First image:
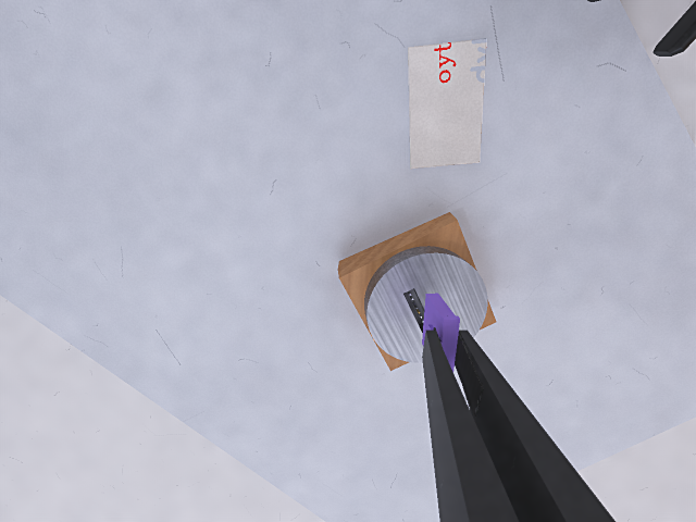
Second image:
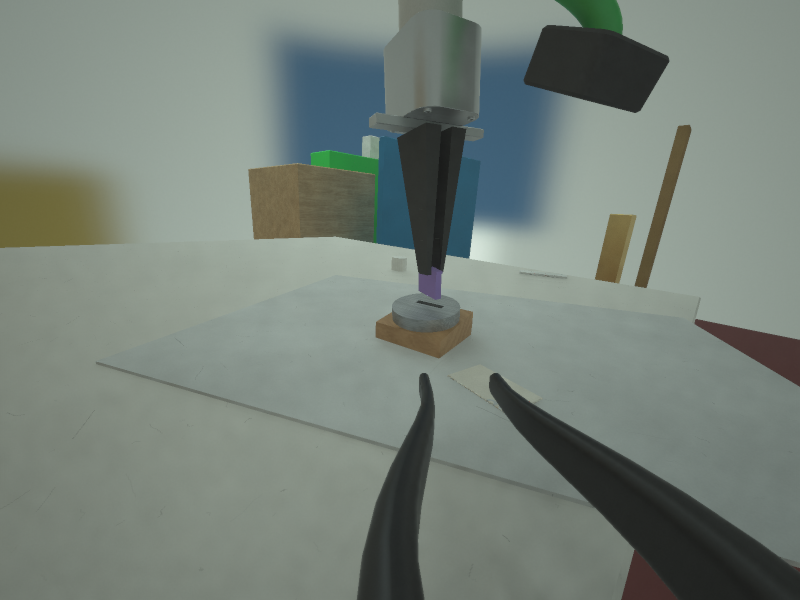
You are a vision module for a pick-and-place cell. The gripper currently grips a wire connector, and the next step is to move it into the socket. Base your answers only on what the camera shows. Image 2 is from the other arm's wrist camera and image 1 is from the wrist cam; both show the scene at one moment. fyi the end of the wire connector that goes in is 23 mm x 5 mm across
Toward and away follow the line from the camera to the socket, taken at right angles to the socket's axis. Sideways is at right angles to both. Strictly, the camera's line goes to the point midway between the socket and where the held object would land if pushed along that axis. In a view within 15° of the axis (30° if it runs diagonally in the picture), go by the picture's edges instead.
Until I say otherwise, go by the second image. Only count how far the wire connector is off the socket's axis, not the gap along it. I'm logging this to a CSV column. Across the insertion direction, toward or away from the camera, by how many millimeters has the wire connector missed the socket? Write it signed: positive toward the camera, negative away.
2.5
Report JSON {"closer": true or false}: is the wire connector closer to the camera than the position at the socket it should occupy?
{"closer": true}
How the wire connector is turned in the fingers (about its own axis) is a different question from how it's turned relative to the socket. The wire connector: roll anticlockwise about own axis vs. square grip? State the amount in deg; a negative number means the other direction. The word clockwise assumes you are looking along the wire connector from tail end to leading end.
0
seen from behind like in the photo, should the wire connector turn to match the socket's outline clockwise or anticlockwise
anticlockwise
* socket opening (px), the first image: (419, 312)
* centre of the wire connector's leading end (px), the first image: (429, 318)
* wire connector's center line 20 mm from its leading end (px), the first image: (446, 347)
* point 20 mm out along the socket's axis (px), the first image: (433, 337)
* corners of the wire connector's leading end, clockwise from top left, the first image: (425, 293), (438, 292), (433, 342), (421, 343)
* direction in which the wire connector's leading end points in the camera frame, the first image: [-0.08, -0.34, 0.94]
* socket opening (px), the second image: (429, 304)
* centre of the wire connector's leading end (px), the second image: (429, 294)
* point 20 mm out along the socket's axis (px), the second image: (430, 280)
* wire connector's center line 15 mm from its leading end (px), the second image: (429, 276)
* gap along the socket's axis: 9.0 mm
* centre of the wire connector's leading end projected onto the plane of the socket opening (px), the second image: (429, 305)
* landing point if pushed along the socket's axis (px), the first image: (423, 308)
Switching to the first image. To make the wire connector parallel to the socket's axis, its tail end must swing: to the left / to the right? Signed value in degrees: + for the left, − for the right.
0
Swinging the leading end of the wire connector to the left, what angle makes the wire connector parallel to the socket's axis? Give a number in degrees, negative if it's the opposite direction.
0
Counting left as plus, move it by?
2.4 mm
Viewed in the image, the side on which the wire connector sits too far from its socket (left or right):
Right
